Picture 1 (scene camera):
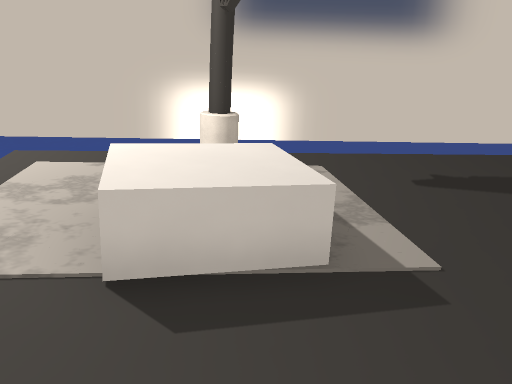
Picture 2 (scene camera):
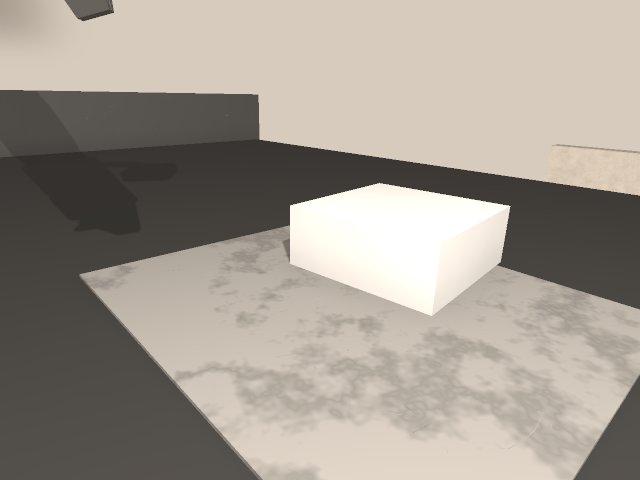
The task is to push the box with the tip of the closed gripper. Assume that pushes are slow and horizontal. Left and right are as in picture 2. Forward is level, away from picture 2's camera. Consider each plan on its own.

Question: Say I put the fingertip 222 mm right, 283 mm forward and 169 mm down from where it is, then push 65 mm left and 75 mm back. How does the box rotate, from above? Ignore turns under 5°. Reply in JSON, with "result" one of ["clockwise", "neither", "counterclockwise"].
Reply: {"result": "counterclockwise"}

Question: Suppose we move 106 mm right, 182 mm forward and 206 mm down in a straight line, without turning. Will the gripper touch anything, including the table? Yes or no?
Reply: Yes

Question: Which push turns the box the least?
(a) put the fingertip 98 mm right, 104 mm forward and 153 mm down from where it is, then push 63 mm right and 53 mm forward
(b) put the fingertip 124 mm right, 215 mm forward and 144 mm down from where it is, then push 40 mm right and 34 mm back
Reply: (b)
